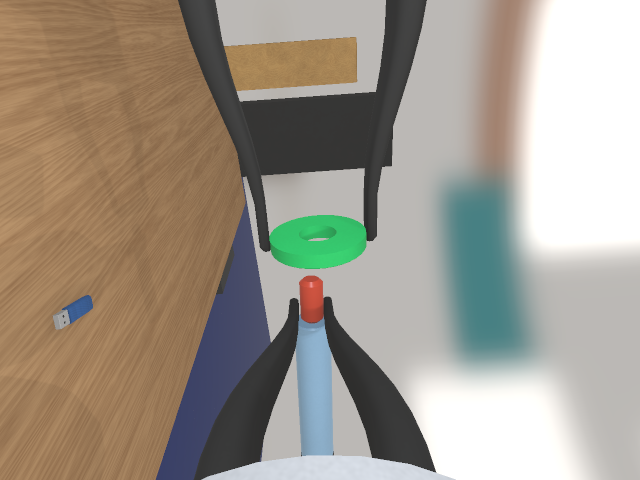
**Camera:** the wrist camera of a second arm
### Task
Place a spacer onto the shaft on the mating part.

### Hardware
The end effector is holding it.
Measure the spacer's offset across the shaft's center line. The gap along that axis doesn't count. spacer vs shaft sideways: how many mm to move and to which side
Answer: 3 mm, left
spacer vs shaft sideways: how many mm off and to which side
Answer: 3 mm, right
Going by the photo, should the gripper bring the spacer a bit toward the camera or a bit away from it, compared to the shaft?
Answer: A bit away from the camera, 1 mm.
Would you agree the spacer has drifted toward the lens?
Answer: Yes
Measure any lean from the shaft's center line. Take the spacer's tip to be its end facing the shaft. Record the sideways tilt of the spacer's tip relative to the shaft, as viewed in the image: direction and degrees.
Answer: Right, 3°
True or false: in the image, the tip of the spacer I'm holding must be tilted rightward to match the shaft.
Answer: False
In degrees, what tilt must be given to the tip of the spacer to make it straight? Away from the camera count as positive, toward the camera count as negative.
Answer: -6°
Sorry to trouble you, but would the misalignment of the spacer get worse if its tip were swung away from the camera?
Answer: Yes
